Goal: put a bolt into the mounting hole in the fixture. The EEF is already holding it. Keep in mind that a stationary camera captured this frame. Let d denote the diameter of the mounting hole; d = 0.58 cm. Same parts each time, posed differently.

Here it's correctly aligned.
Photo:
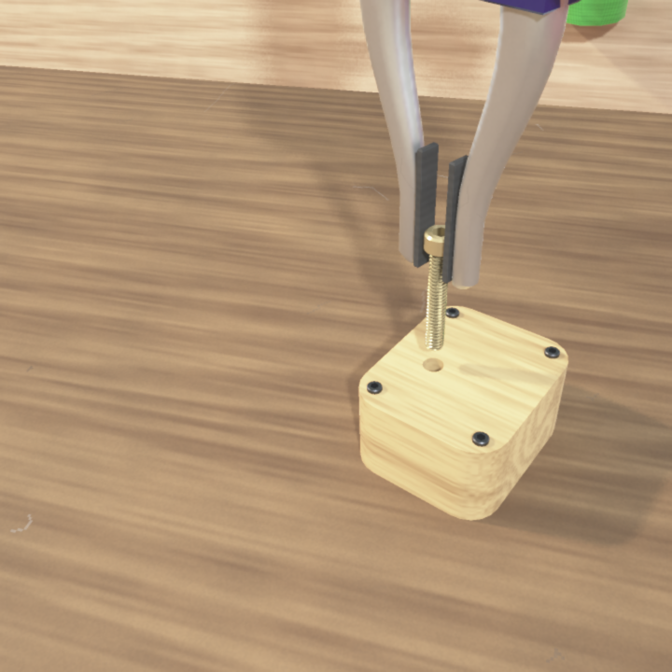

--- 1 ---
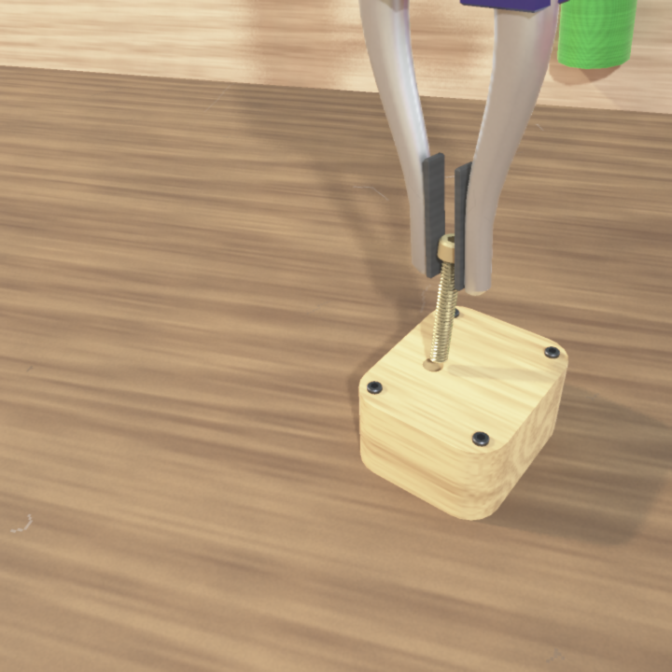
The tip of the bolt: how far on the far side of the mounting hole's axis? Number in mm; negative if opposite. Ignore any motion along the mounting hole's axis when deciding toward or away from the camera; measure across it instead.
-1.2
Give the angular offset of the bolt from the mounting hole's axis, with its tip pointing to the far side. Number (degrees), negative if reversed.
-7
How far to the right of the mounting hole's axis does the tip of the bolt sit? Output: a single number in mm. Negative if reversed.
1.3
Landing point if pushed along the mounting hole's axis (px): (438, 368)
